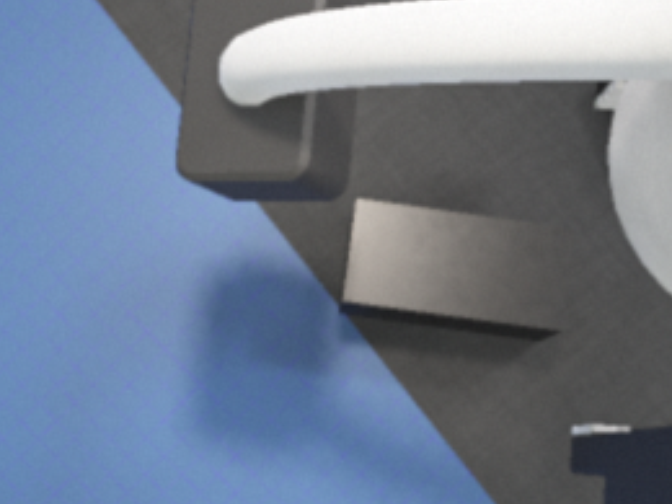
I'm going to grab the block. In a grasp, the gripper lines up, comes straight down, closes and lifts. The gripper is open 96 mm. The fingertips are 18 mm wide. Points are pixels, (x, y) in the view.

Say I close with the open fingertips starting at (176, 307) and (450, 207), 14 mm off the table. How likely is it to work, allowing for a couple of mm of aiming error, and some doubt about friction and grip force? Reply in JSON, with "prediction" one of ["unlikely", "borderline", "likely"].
{"prediction": "unlikely"}
